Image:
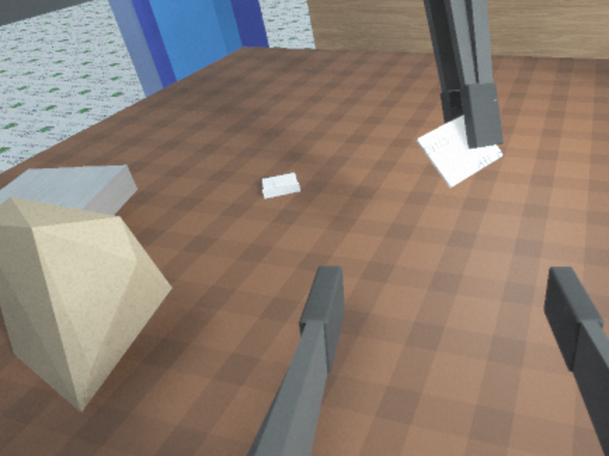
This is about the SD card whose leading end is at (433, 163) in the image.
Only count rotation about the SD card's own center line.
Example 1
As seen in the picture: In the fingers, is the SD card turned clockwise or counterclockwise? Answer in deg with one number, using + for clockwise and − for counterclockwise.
-24
